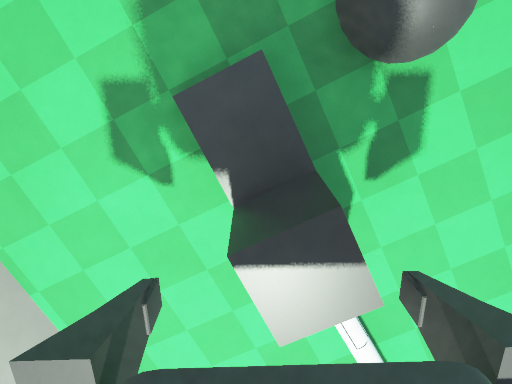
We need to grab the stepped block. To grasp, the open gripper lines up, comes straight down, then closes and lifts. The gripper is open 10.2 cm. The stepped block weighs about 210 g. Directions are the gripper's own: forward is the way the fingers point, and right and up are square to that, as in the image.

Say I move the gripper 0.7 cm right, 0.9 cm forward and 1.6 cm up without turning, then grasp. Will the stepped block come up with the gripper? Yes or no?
Yes

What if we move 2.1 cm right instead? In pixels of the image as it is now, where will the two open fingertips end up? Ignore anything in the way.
(209, 290) and (449, 283)

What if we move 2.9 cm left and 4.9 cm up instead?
(70, 183) and (339, 176)
